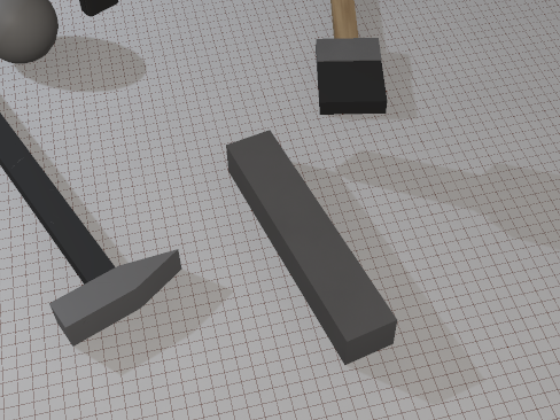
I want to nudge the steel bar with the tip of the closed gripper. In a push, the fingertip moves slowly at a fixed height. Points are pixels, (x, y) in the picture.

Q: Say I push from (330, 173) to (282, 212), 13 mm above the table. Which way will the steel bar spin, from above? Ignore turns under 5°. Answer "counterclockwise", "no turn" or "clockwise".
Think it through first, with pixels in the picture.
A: In the picture, it goes mostly left.
The center of mass is at (304, 238).
The push's line passes above the center of mass.
Pushing left, above the center of mass, turns it counterclockwise.
Answer: counterclockwise
